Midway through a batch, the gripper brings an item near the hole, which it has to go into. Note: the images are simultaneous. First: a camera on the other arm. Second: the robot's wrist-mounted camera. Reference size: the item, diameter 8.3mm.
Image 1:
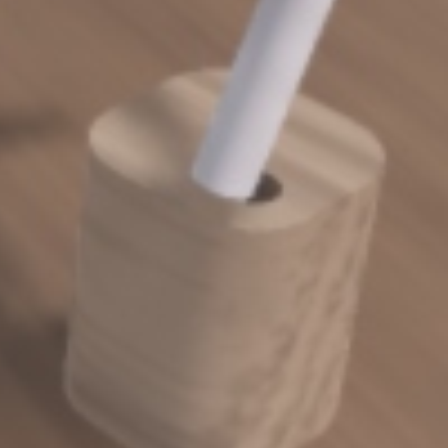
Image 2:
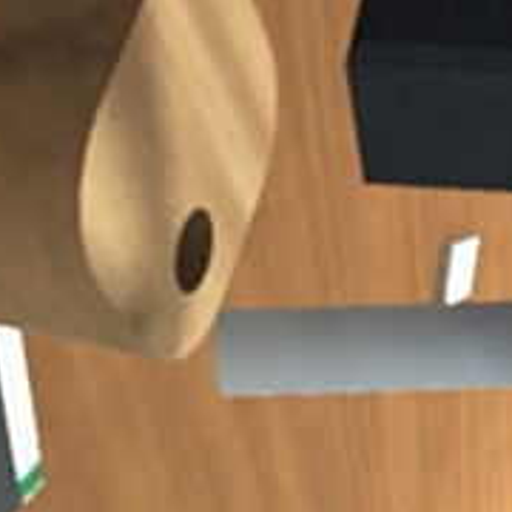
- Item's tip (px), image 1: (221, 182)
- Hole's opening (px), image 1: (250, 185)
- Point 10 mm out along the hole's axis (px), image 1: (259, 123)
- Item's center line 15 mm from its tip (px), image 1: (262, 81)
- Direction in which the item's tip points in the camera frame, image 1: [-0.26, 0.88, 0.40]
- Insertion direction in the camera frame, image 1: [0.00, 0.85, 0.52]
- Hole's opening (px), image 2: (194, 251)
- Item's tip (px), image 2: (223, 352)
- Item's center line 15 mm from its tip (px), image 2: (382, 347)
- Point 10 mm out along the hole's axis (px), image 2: (293, 271)
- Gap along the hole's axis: 0.5 cm
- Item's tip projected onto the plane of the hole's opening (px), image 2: (169, 341)
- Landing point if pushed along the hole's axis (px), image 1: (216, 215)
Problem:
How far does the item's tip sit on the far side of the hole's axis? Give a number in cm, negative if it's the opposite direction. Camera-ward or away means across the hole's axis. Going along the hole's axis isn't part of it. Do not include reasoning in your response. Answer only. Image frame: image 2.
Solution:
-0.2
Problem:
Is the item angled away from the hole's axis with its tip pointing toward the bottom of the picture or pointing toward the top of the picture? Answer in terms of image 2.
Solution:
Down
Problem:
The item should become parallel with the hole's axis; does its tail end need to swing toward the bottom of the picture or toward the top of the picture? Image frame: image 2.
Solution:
Down
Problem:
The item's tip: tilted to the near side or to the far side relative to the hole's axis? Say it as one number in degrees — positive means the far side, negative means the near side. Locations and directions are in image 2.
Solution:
-10.1
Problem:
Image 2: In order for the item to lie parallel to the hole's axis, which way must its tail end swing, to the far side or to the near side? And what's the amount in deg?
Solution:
10.1° to the near side
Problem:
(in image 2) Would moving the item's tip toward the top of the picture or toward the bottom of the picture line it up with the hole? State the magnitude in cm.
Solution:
0.9 cm up
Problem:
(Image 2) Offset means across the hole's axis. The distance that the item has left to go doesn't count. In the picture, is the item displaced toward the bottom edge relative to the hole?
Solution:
Yes
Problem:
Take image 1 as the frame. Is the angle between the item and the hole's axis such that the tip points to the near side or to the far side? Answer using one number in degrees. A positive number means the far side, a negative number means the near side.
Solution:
-11.1
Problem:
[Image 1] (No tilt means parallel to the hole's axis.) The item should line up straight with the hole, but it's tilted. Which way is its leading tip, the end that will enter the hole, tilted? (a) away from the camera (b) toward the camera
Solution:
b
